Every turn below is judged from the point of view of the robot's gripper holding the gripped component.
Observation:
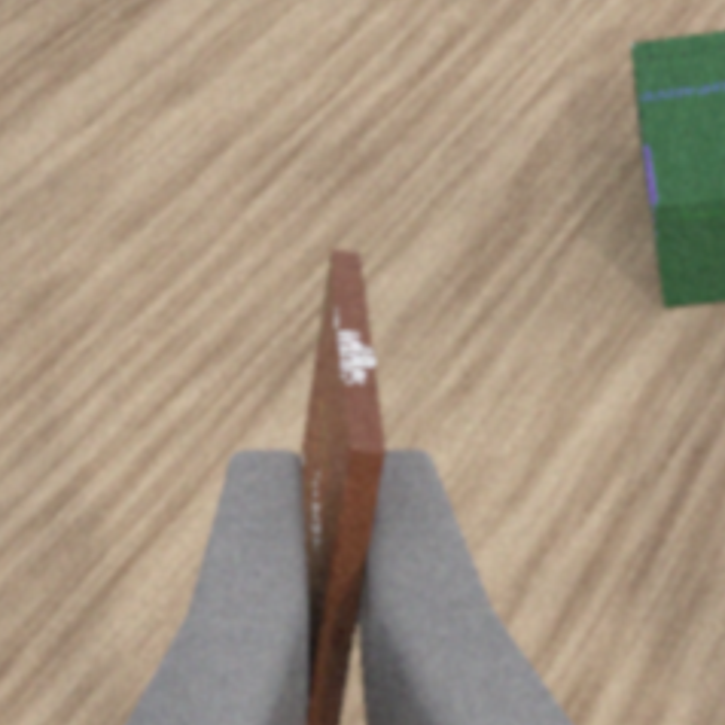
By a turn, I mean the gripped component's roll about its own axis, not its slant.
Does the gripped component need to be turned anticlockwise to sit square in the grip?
Yes
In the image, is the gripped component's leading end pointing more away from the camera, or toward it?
Away
